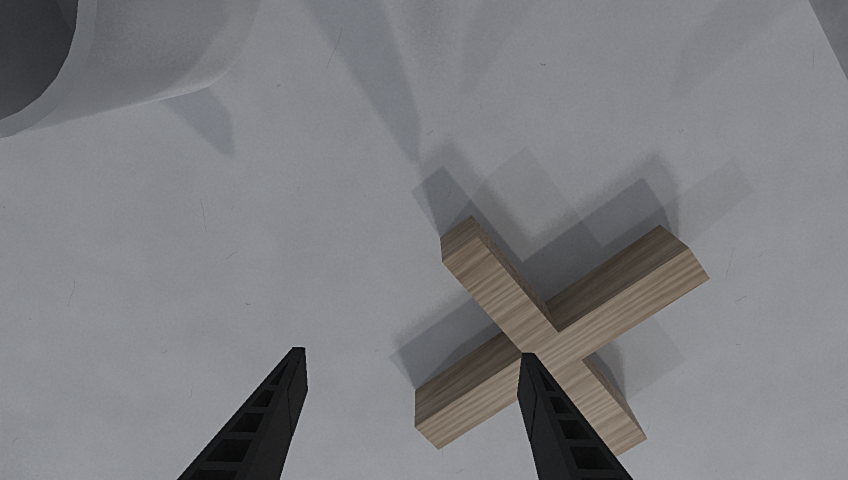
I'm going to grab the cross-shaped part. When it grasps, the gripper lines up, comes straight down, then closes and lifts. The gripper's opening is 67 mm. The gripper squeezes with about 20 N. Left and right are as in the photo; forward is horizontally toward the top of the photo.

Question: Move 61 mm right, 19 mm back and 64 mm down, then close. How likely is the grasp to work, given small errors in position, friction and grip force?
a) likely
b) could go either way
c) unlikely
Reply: a

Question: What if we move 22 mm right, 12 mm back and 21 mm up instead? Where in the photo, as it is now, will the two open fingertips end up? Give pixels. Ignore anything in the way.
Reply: (371, 447) and (605, 452)

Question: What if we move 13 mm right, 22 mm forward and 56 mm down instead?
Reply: (363, 238) and (529, 243)
